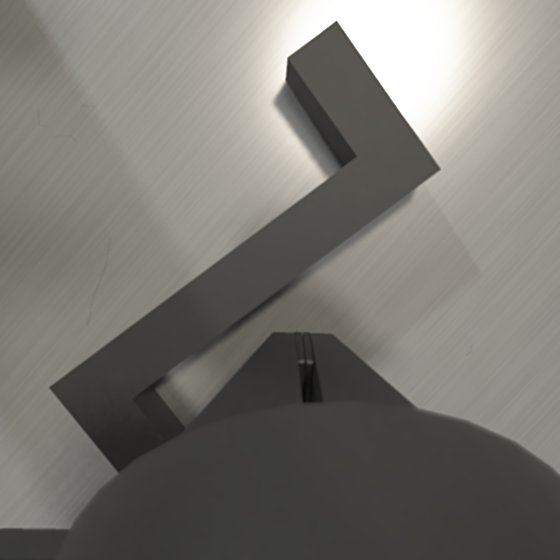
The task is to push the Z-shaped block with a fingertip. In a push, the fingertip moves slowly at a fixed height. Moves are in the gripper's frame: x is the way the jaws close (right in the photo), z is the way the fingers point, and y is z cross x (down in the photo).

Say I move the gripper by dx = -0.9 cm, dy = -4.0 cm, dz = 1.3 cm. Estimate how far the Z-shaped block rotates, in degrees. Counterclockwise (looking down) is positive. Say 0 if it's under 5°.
7

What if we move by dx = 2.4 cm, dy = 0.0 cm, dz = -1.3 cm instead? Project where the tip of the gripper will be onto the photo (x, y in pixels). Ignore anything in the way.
(386, 378)

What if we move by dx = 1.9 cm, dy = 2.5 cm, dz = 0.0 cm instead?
(354, 419)
